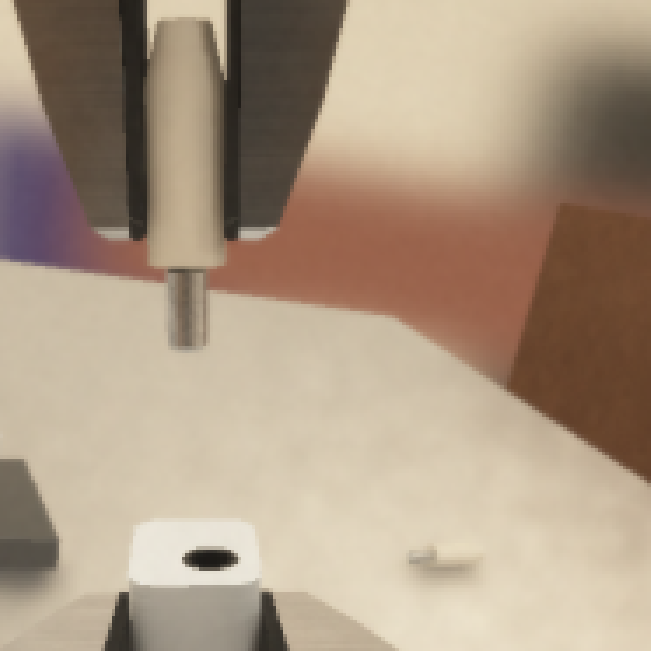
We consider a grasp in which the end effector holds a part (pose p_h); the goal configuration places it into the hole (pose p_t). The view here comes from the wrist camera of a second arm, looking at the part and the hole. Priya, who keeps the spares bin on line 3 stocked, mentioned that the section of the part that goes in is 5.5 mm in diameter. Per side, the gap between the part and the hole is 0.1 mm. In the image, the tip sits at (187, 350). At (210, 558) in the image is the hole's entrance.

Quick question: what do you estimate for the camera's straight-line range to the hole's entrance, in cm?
13.2 cm
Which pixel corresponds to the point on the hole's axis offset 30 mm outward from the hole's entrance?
(210, 333)
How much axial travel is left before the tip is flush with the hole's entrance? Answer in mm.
25.4 mm
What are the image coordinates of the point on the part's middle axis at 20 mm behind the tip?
(186, 189)
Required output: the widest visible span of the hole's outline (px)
42
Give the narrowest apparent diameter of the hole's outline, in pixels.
17
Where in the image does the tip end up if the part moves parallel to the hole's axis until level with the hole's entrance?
(190, 525)
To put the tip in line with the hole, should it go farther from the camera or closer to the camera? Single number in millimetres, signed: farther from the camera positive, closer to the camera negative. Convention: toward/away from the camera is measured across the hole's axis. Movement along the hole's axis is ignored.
-12.0
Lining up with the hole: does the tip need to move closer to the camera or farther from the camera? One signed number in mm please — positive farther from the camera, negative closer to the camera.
-12.0
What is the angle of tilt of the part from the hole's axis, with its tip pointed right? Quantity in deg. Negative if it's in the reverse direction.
0
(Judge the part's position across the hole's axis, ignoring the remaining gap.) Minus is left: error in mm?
-2.9 mm
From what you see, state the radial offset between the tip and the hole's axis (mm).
12.4
